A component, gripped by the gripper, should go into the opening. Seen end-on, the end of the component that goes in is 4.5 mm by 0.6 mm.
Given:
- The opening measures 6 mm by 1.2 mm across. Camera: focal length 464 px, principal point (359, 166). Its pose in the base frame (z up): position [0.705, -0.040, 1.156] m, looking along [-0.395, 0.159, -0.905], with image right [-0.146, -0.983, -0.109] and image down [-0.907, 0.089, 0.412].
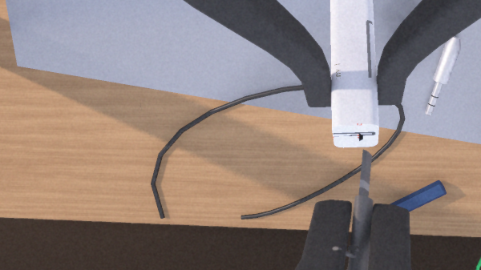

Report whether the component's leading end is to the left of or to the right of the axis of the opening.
right

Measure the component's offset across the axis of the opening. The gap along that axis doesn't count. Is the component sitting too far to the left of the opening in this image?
No

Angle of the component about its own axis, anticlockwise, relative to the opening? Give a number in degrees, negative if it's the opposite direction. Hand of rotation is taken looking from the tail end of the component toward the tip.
23

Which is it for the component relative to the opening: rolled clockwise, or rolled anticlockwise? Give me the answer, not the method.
anticlockwise

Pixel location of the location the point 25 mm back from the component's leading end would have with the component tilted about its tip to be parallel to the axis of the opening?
(372, 268)

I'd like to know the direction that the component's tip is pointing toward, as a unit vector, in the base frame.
[0.70, -0.12, -0.70]

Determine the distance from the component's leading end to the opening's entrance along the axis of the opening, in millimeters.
15 mm

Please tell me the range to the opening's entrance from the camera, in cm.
13.1 cm

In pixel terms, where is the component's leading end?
(368, 152)

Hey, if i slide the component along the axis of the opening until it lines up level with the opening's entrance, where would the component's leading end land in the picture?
(365, 93)

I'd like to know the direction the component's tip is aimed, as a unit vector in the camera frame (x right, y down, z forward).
[0.09, -0.94, 0.34]

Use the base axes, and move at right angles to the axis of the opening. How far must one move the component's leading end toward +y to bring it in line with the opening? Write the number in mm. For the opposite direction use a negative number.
6

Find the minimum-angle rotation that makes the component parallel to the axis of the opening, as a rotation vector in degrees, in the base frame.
[5, -1, 5]

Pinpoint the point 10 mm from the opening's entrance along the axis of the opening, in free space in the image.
(362, 170)

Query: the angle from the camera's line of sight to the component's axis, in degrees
69°

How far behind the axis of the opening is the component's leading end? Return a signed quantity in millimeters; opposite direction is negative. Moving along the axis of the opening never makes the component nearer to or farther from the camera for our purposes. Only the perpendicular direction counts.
-26

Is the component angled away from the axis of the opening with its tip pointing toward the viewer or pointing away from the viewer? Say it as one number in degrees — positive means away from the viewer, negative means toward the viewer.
0

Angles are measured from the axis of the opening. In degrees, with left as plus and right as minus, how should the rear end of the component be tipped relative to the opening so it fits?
-7°

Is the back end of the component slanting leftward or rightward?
It slants leftward.

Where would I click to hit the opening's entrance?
(360, 137)
